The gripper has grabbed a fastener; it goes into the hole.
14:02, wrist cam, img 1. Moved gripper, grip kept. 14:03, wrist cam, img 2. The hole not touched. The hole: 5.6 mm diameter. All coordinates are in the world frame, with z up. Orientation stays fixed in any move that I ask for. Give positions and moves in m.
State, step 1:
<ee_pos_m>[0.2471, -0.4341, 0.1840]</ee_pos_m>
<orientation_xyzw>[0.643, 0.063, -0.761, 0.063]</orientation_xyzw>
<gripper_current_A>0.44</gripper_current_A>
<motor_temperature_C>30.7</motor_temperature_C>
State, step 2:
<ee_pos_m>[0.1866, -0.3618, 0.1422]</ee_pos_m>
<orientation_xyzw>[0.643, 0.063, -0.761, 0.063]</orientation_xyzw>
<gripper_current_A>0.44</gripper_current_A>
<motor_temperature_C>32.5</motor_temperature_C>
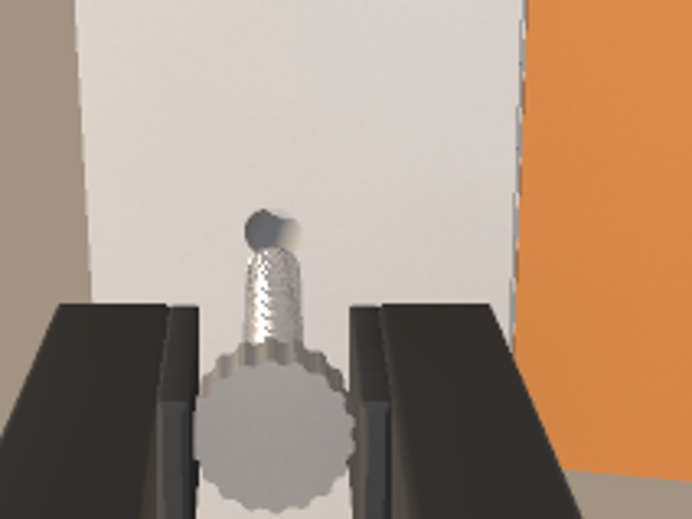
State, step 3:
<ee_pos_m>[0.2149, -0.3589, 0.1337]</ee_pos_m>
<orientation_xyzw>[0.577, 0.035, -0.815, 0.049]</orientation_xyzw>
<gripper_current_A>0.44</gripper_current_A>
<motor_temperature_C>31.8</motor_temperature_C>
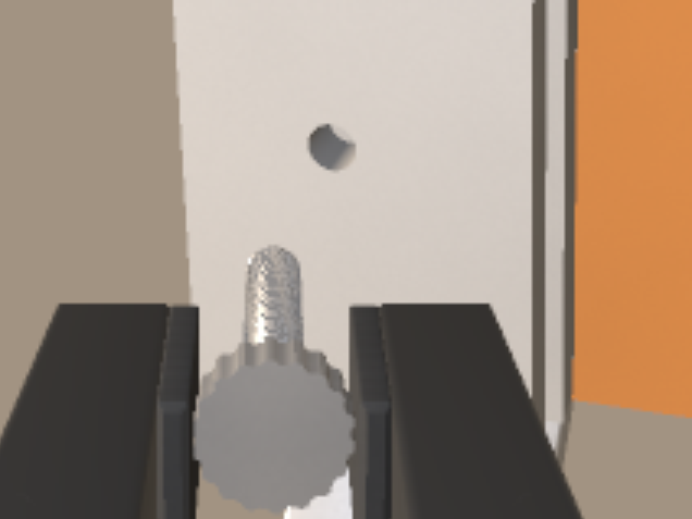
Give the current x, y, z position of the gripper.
[0.2149, -0.3589, 0.1337]

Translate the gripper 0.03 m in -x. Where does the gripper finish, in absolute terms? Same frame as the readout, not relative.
[0.1849, -0.3589, 0.1337]
